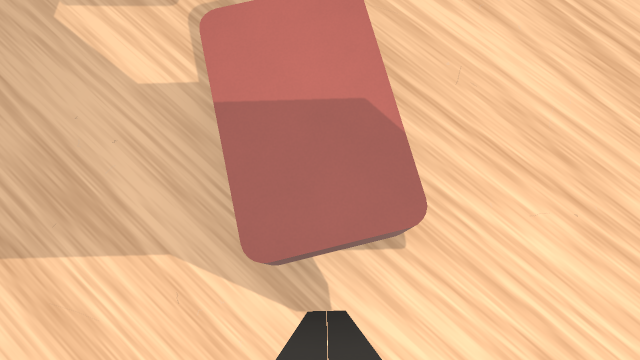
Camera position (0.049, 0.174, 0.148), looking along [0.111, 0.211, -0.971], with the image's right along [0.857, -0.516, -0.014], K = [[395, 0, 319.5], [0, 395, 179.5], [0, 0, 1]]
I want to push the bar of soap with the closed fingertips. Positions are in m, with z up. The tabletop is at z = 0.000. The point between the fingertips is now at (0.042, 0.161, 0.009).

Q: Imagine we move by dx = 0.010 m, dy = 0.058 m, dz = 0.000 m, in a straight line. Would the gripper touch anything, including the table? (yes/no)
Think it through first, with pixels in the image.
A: Path of the gripper's tip: (326, 320) to (268, 162)
Height above the table: 0.009 m to 0.009 m
After 0.018 m, a finger hits the bar of soap at (289, 260).
Answer: yes
